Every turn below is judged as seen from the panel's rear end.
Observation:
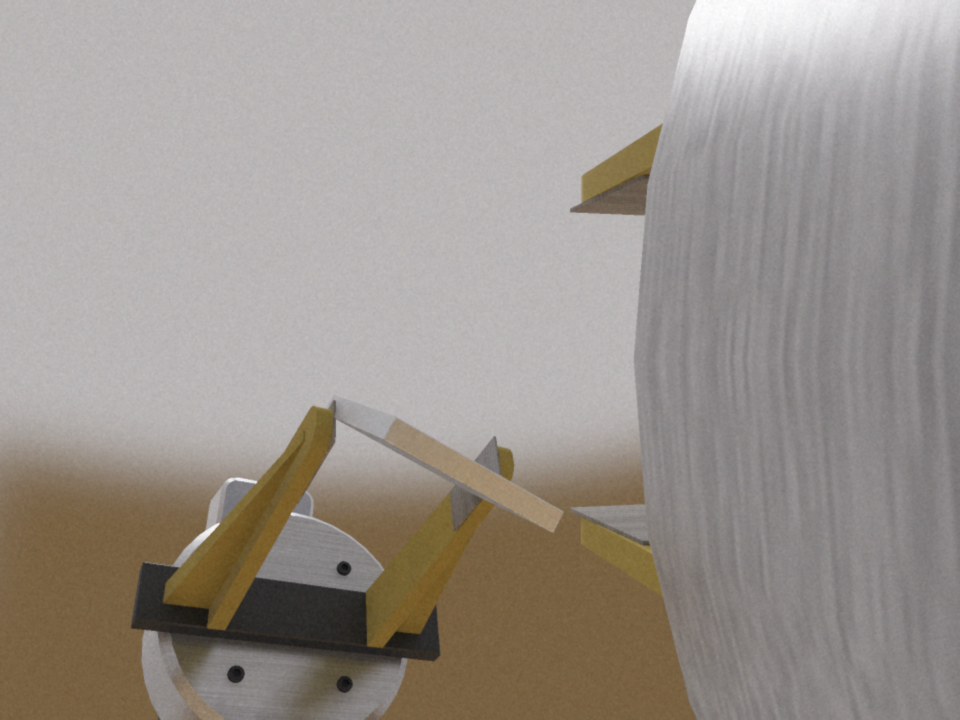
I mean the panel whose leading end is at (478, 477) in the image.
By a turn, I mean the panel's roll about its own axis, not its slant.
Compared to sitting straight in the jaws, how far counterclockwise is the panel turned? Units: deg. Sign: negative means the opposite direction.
+16
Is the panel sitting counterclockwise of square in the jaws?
Yes
